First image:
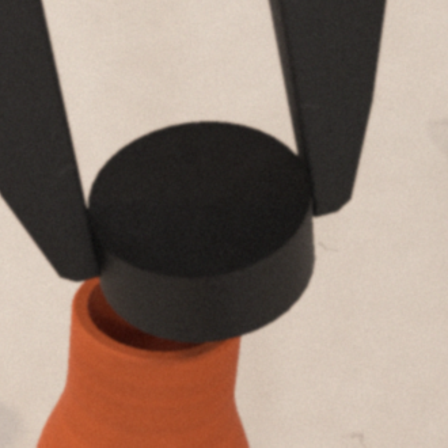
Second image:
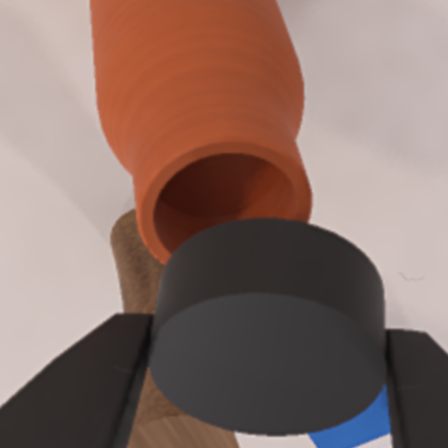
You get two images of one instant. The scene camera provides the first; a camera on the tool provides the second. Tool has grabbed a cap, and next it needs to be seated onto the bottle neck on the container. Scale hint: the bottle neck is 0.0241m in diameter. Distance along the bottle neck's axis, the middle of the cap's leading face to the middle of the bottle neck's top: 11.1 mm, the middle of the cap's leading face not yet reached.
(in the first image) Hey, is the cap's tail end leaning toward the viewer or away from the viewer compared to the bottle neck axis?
Toward
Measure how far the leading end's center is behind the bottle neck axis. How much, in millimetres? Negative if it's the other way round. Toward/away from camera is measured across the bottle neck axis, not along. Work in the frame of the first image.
-4
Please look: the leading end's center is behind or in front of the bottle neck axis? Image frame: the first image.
In front
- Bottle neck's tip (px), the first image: (157, 307)
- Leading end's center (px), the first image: (206, 261)
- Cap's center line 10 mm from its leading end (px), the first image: (200, 208)
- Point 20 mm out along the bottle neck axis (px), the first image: (168, 187)
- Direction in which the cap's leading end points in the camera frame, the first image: [0.07, 0.77, 0.63]
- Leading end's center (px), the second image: (271, 295)
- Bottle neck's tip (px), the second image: (225, 214)
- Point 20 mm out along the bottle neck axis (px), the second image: (247, 313)
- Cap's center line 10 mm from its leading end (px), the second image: (267, 356)
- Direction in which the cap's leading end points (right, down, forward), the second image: [0.09, -0.76, 0.64]
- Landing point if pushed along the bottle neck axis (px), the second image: (258, 242)
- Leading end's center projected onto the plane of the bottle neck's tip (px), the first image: (199, 328)
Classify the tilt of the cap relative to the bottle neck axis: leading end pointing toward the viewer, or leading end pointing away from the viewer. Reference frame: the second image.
Toward
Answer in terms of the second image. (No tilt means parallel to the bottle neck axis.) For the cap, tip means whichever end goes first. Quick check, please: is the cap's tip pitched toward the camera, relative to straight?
Yes
